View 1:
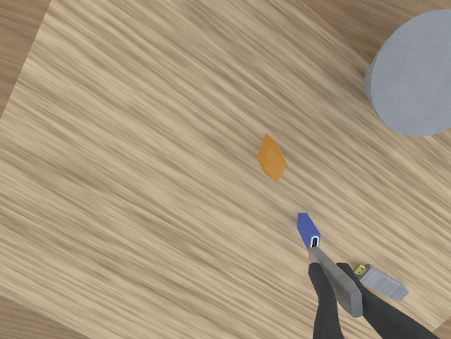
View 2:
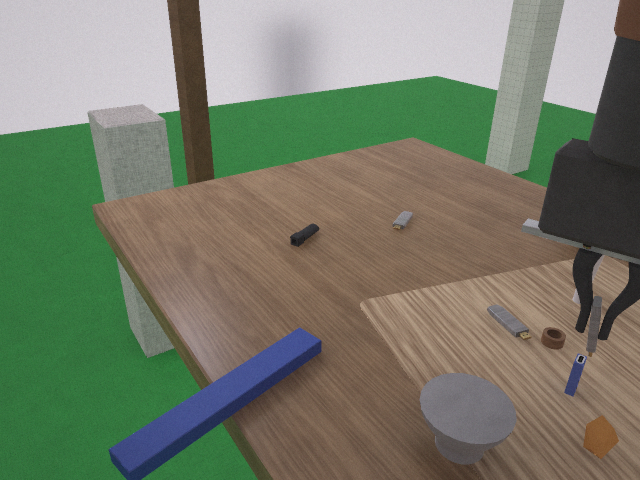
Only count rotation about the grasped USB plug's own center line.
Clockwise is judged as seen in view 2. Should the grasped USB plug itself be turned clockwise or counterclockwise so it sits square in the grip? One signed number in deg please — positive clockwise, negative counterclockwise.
+9
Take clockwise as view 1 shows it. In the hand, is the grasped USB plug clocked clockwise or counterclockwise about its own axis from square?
counterclockwise
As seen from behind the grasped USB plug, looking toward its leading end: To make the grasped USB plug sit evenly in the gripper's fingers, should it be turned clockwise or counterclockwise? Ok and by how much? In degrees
clockwise, 9 degrees
